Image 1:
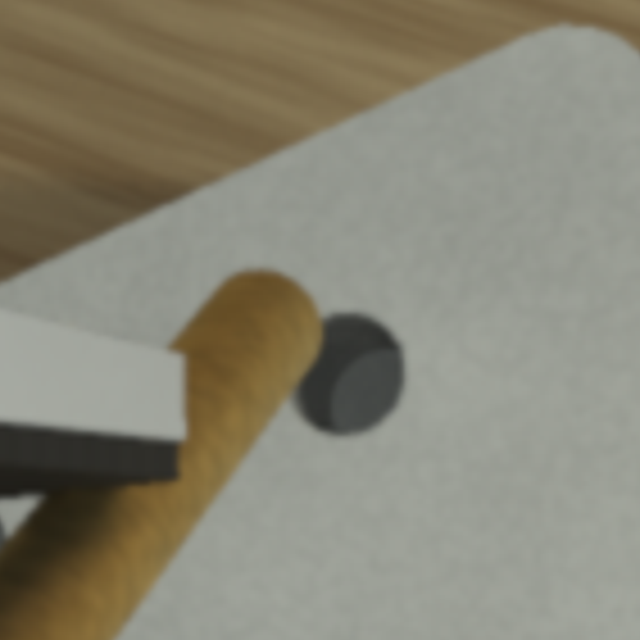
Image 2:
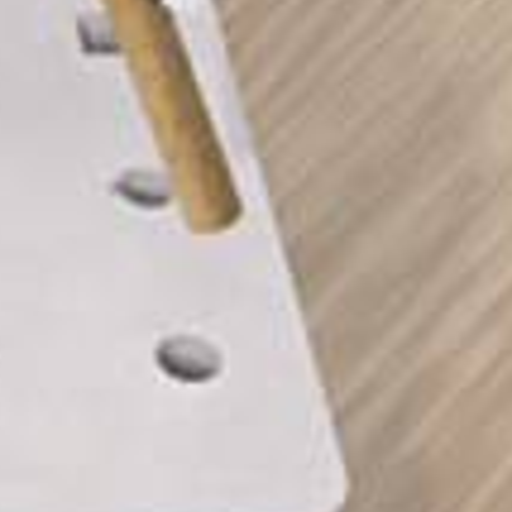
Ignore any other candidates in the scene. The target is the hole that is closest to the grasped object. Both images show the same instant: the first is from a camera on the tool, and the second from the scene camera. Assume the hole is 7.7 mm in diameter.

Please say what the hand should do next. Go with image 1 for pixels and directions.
Tilt the grasped object's back end 5° right and 26° up in the image, pivoting on its tip. Move the grasped object 1 mm right. Then slide it straight in.
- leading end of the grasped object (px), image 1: (263, 327)
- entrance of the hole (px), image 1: (343, 373)
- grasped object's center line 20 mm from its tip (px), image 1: (164, 455)
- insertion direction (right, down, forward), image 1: [0.23, 0.00, 0.97]
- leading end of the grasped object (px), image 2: (215, 216)
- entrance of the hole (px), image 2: (189, 356)
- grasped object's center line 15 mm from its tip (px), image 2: (175, 108)
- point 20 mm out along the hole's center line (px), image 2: (212, 236)
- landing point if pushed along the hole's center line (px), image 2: (189, 351)
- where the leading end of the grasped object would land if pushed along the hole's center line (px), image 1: (330, 376)
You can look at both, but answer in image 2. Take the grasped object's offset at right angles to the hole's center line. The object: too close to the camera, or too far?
Too far
